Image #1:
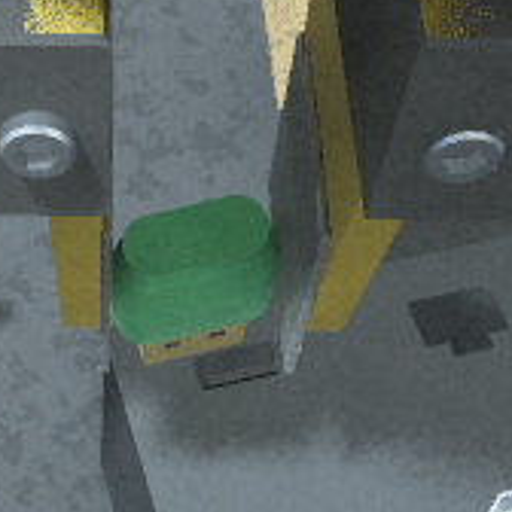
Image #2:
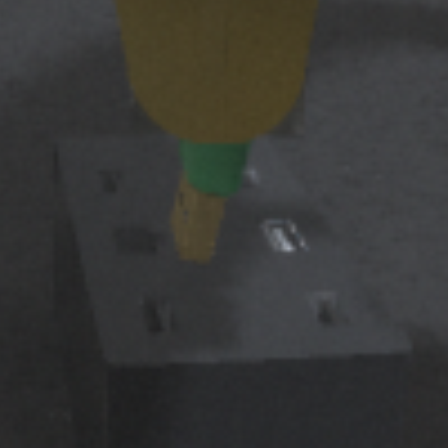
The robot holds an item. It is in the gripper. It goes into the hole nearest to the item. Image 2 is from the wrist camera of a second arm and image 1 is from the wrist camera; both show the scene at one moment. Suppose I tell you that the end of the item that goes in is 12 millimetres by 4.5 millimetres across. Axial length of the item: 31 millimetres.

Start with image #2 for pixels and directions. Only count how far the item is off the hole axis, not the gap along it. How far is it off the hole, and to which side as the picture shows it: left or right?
4 mm to the right
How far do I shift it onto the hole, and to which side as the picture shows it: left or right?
4 mm to the left
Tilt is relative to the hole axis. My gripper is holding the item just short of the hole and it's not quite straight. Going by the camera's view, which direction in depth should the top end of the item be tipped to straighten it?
Away from the camera
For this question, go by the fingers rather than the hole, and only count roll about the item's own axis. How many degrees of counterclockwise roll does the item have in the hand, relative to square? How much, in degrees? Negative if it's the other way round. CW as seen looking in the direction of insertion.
14
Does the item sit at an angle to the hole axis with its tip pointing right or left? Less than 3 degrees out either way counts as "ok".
left
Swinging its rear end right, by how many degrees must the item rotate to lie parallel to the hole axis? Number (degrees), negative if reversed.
-10
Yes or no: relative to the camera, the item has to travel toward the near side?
No
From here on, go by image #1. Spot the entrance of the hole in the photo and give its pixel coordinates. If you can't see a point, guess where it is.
(241, 364)
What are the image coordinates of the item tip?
(188, 337)
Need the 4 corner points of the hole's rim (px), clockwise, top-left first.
(190, 358), (279, 338), (291, 370), (201, 391)
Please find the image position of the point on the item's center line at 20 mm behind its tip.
(192, 275)
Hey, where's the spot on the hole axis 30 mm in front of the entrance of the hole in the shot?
(272, 240)
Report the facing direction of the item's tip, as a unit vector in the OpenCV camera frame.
[0.05, 0.34, 0.94]
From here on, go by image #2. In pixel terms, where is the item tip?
(189, 242)
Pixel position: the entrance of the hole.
(158, 314)
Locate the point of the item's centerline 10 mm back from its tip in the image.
(204, 183)
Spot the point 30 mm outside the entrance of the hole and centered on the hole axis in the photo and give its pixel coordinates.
(165, 137)
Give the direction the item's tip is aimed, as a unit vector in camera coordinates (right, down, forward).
[-0.24, 0.87, 0.43]
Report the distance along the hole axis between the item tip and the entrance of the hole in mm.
17 mm
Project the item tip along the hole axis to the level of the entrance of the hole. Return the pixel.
(184, 341)
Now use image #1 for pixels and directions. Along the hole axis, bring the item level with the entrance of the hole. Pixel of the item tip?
(178, 398)
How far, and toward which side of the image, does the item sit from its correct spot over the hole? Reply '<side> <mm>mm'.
left 7mm
